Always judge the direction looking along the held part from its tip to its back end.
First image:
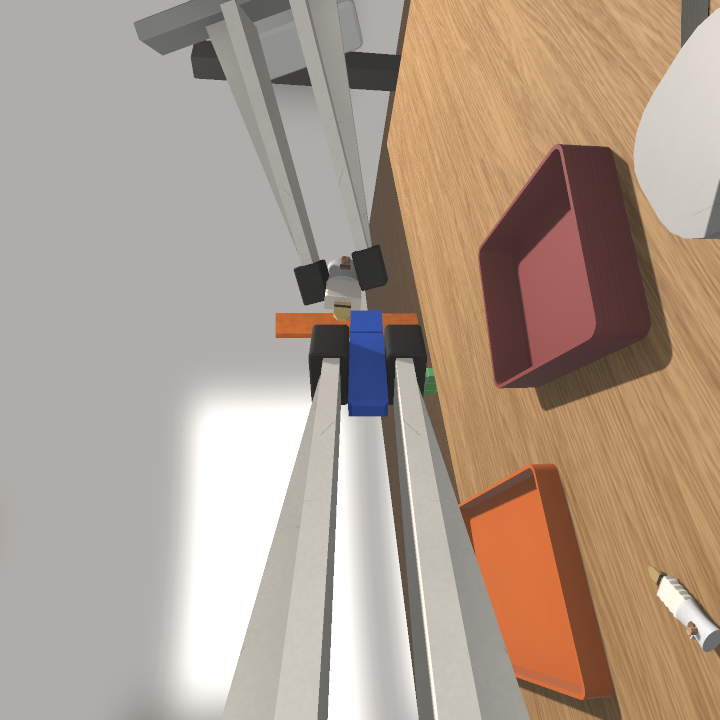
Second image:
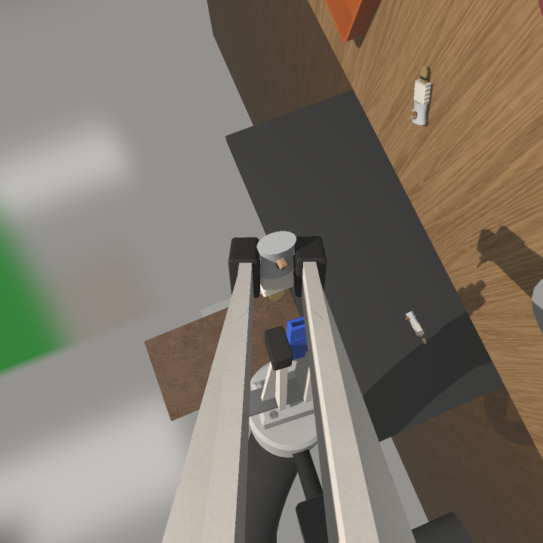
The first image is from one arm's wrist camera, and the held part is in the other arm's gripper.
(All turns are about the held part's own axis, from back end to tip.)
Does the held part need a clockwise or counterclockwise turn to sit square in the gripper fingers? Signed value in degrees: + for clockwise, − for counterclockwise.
-22

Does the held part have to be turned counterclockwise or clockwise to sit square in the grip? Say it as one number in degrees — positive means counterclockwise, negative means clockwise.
22

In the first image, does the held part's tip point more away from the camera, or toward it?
toward
